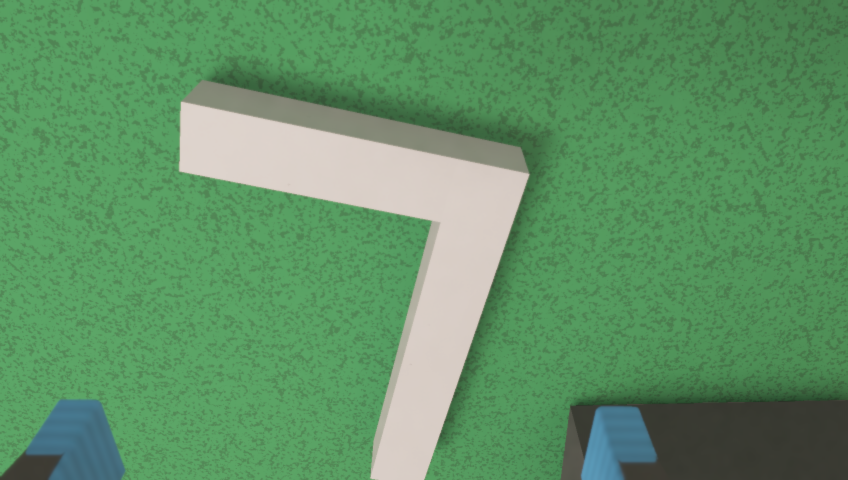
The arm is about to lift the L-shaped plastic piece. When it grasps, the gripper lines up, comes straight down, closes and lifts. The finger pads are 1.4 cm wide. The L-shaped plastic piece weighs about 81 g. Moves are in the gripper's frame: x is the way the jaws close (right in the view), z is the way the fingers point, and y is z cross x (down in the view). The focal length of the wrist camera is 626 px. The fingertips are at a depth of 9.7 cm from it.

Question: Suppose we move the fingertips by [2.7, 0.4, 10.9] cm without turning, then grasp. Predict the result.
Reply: A finger hits the L-shaped plastic piece on the way in.
